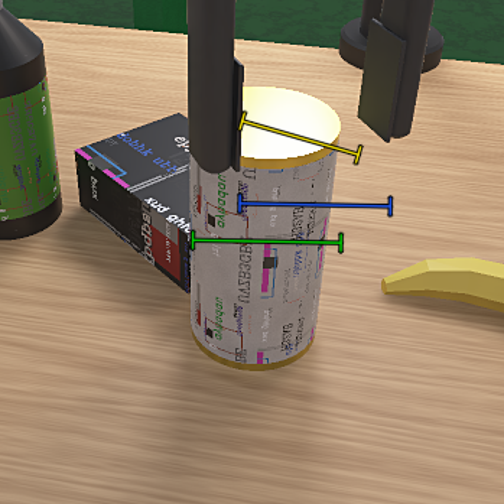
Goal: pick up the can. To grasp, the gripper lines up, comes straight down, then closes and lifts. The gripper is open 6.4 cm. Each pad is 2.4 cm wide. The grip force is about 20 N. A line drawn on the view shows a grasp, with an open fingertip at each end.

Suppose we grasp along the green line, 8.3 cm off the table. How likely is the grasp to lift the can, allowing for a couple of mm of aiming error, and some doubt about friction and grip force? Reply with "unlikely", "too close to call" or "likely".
unlikely
